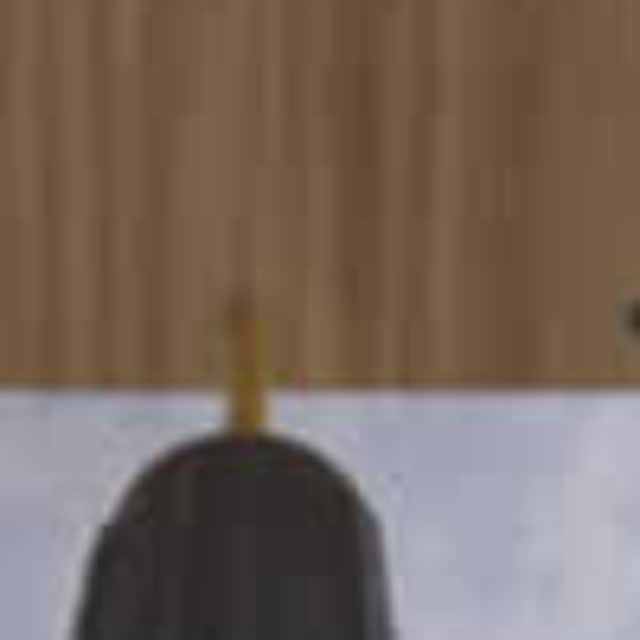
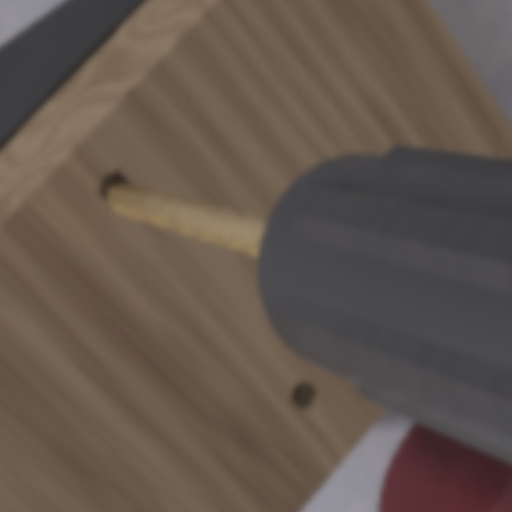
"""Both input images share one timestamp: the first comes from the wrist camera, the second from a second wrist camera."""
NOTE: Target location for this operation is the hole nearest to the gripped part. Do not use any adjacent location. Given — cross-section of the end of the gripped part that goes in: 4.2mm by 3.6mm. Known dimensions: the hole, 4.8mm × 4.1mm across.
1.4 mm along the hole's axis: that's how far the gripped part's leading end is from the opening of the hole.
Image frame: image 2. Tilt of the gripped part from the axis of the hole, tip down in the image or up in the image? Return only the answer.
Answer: down
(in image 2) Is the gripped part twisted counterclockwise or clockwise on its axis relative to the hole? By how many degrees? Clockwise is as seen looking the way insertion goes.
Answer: Hard to tell from this view: somewhere between 7° clockwise and 23° counterclockwise. A closer look or another angle would help.
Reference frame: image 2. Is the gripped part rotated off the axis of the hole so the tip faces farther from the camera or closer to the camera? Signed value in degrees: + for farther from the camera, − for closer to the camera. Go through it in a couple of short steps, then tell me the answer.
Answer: If it were straight, the gripped part would be seen about 27° from end-on
It's seen about 19° from end-on
Its rear end leans 27 - 19 = 8° closer to the camera, so its tip points farther from the camera
Answer: 8
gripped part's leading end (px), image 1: (251, 315)
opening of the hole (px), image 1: (244, 320)
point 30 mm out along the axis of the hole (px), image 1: (230, 365)
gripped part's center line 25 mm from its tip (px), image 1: (248, 383)
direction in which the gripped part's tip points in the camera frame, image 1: [0.01, -0.27, 0.96]
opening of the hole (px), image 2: (116, 188)
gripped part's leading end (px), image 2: (120, 198)
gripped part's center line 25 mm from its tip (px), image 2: (187, 216)
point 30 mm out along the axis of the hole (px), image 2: (223, 226)
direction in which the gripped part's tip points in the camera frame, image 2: [-0.50, -0.17, 0.85]
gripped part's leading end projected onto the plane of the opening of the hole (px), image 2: (115, 196)
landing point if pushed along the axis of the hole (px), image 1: (251, 313)
